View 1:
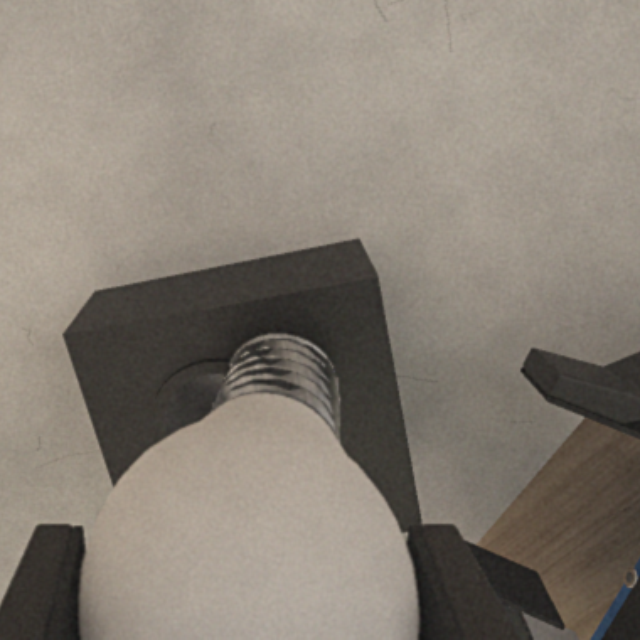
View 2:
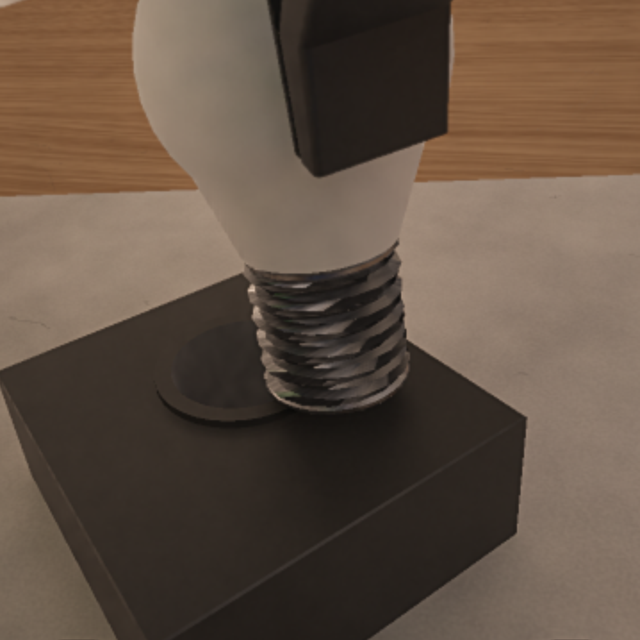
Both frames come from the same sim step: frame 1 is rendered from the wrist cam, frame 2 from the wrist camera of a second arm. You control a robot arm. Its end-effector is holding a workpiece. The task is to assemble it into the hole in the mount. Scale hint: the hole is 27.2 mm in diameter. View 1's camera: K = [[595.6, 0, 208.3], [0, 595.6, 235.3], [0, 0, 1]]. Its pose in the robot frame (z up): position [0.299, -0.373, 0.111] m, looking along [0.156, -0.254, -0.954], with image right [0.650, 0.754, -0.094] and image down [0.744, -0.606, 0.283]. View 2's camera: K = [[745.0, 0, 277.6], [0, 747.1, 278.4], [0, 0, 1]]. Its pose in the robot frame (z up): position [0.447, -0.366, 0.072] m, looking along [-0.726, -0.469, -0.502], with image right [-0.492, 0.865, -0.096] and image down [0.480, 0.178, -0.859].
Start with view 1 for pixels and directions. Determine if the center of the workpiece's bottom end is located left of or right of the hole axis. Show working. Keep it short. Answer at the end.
Leading end at (281, 381), hole at (220, 425)
Gap along the axis ≈ 1.5 mm
Pushed straight in, it lands at (281, 377)
Its miss has a component of 58.8 px right
Scale that way ≈ 4.31 px/mm
Offset = 58.8 / 4.31 = 13.6 mm
Answer: Right
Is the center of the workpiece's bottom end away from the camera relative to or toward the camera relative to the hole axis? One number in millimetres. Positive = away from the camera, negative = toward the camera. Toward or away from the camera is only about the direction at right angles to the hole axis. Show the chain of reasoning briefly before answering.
View 1: leading end at (281, 381), hole at (220, 425)
View 2: leading end at (337, 375), hole at (242, 360)
Let g be the gap along the axis, d the offset away from view 1's camera, and s the offset to the right in view 1
s ≈ 13.7 mm
In view 1 it looks -11.4 mm out along the axis: 0.56 g + 0.82 d - 0.07 s = -11.4
In view 2 it looks -5.1 mm out along the axis: 0.81 g - 0.11 d - 0.58 s = -5.1
Solving: g = 1.6 mm, d = -13.8 mm
Answer: -13.8
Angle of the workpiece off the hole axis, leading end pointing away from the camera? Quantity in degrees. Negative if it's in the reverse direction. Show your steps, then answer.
Leading end at (281, 381)
50 mm back along its center line: (250, 558)
If it were straight, that would be at (289, 557)
The difference has a component of 6.2 px away from the camera
At about 5.46 px/mm, that's 6.2 / 5.46 = 1.1 mm
Its back end leans asin(1.1 / 50) = 1° that way, so its leading end points toward the camera
Answer: -1
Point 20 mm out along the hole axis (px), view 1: (213, 482)
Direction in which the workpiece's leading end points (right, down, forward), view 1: [0.21, -0.30, 0.93]
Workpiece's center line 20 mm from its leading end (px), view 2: (323, 272)
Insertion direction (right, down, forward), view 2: [0.10, 0.86, 0.50]
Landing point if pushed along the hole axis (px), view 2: (338, 382)
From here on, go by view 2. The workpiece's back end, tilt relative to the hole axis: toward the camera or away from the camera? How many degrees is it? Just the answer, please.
Away, 6 deg
